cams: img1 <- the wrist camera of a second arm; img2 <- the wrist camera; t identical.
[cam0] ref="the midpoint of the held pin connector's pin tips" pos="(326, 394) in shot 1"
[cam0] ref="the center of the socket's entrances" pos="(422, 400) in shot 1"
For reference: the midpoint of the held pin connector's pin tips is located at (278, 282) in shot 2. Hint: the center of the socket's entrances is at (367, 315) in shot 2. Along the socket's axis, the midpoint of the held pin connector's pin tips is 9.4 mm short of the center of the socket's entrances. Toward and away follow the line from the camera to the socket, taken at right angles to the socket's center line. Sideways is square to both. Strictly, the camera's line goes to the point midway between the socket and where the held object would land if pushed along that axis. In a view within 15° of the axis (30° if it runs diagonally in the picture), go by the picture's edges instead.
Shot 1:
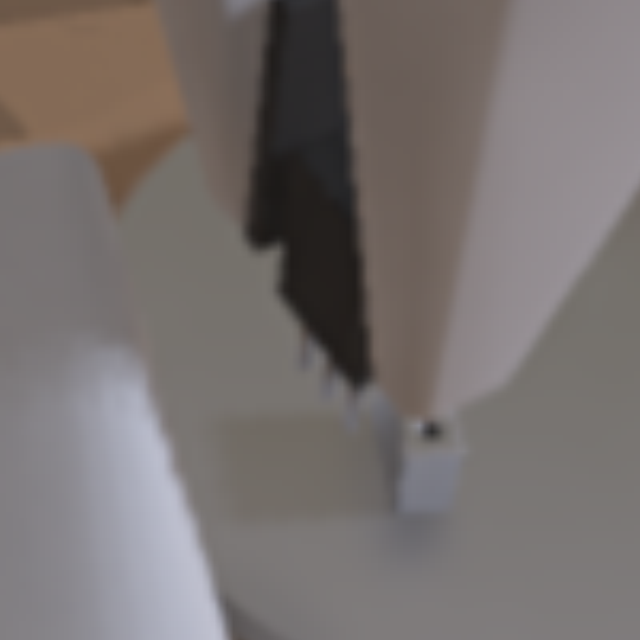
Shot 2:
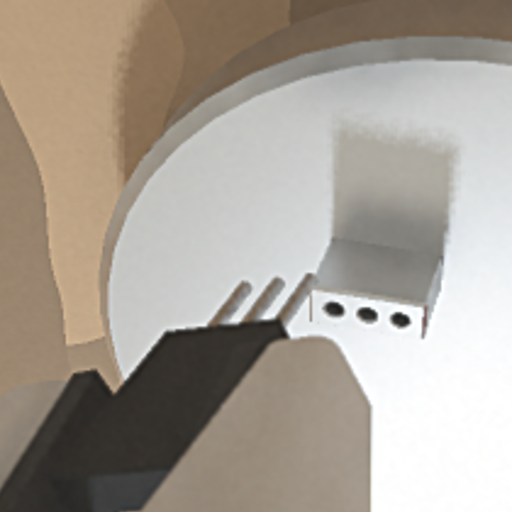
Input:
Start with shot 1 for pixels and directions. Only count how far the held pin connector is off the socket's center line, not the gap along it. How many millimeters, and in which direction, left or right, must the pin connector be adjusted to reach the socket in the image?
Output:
8.4 mm, right
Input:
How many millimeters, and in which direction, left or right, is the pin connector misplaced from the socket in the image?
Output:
8.4 mm, left
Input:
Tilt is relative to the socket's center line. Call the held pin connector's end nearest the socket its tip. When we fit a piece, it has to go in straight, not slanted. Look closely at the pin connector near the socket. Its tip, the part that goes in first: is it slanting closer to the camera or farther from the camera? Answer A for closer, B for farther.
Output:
B
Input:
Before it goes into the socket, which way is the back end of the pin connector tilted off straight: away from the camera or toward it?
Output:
The back end is tilted 7° toward the camera.
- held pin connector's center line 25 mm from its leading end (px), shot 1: (355, 214)
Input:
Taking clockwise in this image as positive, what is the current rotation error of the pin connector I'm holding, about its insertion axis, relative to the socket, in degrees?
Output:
-25°
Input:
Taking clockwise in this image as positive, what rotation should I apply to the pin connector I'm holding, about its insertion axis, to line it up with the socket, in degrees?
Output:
+25°
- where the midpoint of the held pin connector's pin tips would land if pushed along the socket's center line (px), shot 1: (315, 463)
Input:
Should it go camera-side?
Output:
No.
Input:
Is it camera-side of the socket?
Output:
Yes.
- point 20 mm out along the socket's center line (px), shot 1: (453, 247)
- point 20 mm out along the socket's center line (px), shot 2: (314, 452)
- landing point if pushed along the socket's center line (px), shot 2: (306, 224)
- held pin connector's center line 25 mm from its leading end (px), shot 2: (143, 465)
